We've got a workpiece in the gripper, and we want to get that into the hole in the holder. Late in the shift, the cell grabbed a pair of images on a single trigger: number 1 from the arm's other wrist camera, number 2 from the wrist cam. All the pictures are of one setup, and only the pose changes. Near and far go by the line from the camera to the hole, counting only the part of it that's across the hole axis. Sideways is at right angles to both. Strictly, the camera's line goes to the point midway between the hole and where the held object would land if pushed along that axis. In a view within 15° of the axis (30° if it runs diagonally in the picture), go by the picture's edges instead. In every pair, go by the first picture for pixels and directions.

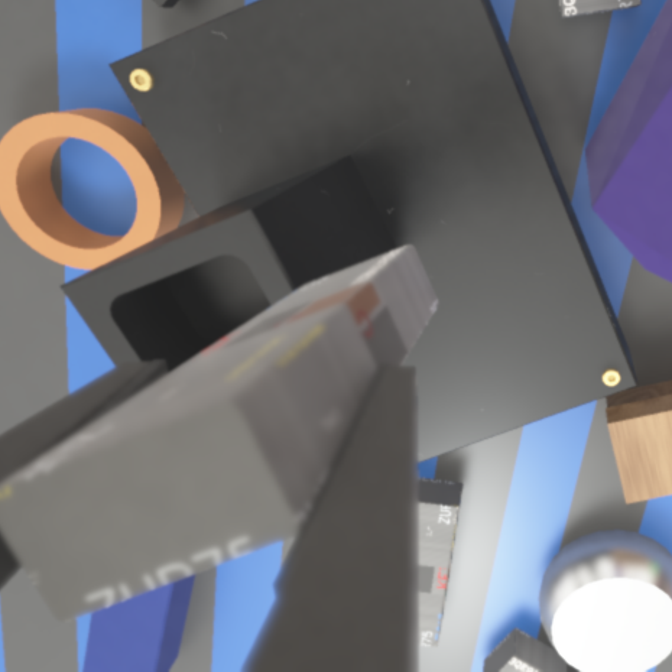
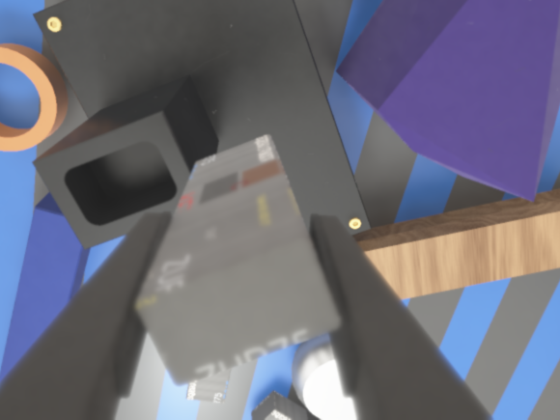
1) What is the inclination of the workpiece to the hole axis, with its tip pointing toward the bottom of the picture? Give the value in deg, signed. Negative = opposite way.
4.9
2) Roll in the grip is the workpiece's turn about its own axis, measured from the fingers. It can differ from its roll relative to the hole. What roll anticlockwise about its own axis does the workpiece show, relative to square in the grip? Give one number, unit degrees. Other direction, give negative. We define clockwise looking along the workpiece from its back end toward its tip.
22.7
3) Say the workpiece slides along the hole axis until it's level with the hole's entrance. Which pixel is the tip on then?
x=374, y=290

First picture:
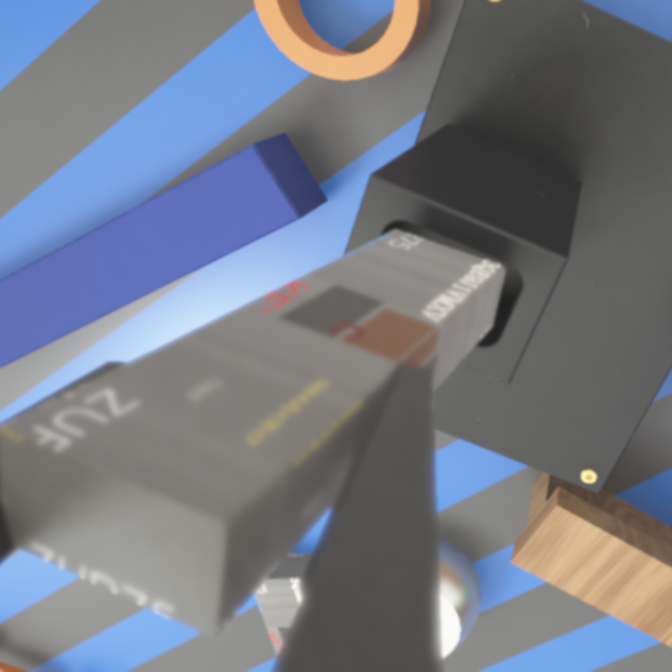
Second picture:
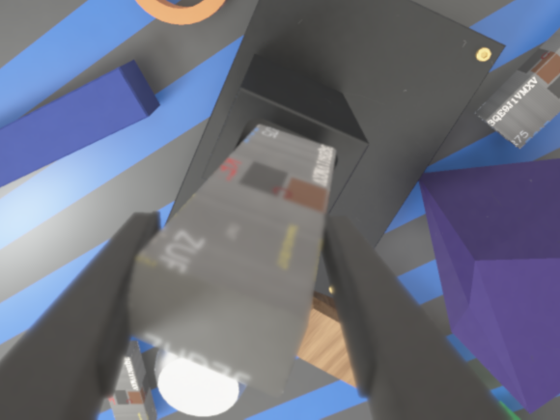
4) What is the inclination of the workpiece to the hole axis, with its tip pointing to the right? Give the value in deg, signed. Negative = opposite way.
9.6
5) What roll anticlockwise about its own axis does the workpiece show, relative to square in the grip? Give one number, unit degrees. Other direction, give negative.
-13.2
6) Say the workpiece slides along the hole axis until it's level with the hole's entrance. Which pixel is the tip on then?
x=451, y=265

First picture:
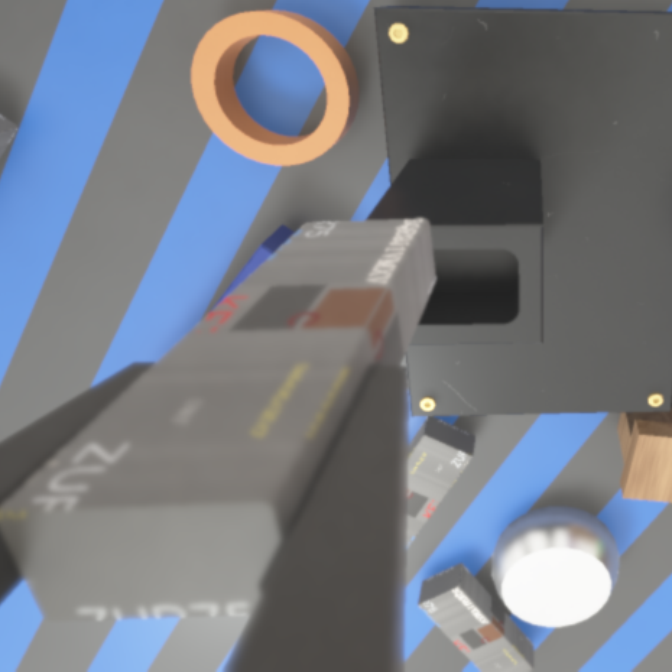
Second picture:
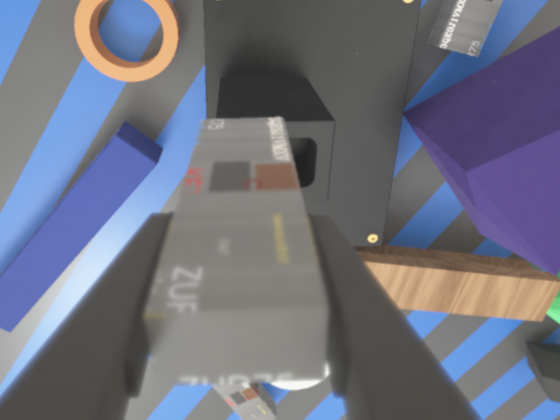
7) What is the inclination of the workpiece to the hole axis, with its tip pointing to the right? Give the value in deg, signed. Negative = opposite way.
1.8
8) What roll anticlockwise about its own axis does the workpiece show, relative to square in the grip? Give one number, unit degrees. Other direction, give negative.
3.2
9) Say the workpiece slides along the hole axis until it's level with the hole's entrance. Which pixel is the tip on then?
x=398, y=209

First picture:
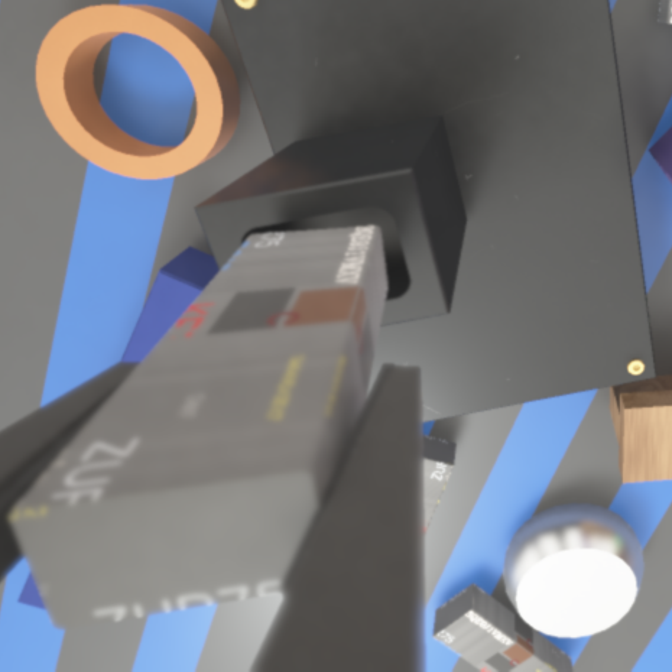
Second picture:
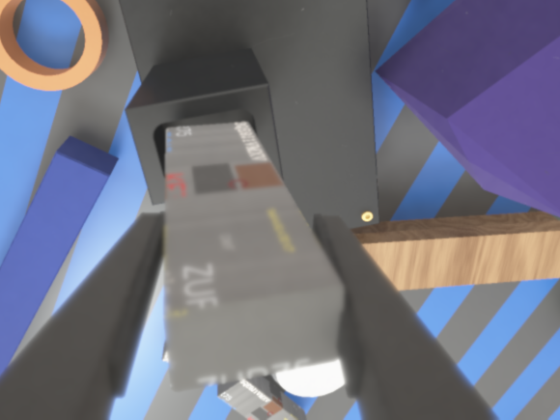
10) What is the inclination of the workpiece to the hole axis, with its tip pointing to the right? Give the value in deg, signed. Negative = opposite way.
-5.9
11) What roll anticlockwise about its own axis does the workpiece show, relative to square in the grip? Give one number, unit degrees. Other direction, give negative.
2.6
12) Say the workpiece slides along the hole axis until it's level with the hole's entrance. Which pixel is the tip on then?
x=329, y=251

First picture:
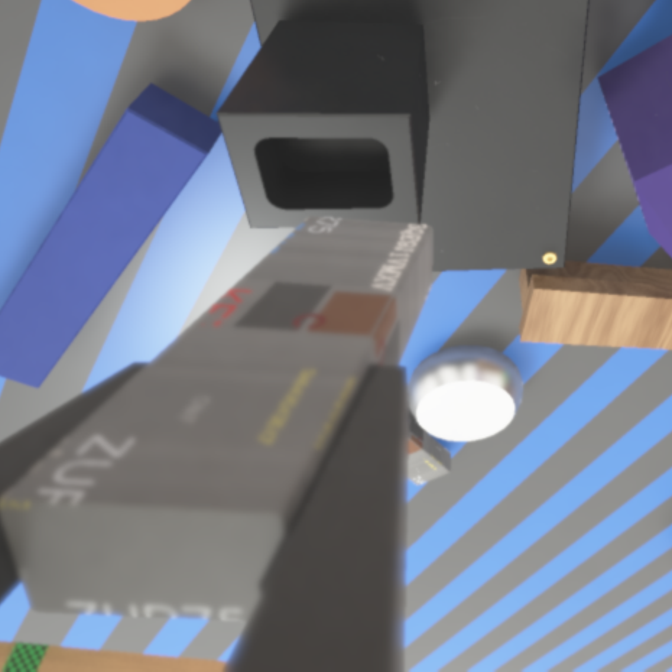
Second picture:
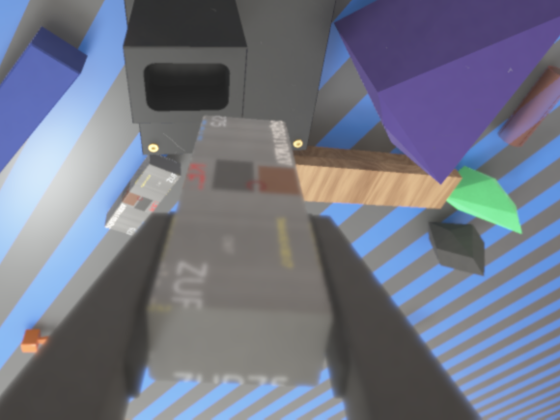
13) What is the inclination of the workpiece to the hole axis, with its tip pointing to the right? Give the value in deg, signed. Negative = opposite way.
12.2
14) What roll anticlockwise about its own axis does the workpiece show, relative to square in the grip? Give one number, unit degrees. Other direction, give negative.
-3.3
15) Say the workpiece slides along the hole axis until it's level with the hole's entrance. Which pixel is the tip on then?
x=389, y=150
